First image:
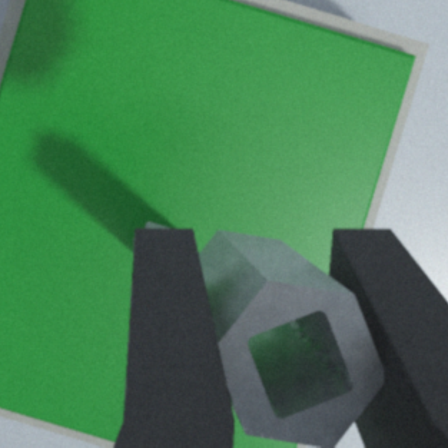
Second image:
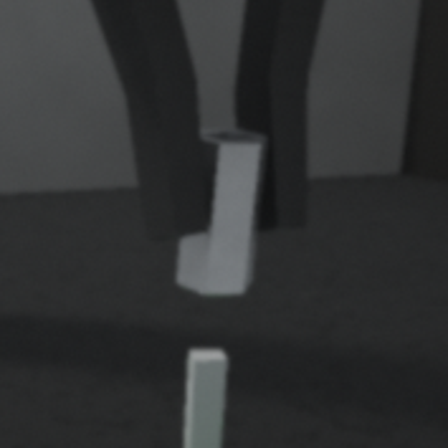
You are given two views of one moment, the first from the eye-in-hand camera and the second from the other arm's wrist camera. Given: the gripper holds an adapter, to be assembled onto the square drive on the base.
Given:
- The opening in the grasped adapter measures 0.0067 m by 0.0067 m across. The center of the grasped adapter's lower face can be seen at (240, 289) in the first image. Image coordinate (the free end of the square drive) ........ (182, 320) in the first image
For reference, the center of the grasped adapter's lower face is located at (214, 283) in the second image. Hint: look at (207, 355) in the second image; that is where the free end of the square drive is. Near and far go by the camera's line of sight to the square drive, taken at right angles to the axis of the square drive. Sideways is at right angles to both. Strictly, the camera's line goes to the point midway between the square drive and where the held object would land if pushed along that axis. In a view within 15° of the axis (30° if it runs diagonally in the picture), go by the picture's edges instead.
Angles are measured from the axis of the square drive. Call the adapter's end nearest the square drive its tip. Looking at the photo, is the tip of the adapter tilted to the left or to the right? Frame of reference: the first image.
To the left.
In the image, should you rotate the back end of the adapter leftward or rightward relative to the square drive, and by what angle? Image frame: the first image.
Leftward, 2°
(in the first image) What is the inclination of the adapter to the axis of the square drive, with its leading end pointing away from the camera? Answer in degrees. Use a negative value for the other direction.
+5
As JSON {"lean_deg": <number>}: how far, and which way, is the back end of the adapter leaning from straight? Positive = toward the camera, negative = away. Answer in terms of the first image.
{"lean_deg": 5}
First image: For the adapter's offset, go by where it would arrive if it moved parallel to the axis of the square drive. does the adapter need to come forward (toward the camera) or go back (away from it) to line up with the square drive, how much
back, 7 mm
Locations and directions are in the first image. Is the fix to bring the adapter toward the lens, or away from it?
Away from the lens, 7 mm.
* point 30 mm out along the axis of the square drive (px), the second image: (217, 200)
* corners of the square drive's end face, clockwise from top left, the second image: (189, 350), (221, 350), (227, 359), (194, 360)
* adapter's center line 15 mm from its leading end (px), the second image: (222, 201)
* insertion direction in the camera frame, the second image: [-0.01, 0.93, 0.36]
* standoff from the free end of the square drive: 17 mm
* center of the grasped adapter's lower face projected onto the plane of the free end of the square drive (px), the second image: (208, 371)
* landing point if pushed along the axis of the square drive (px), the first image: (217, 248)
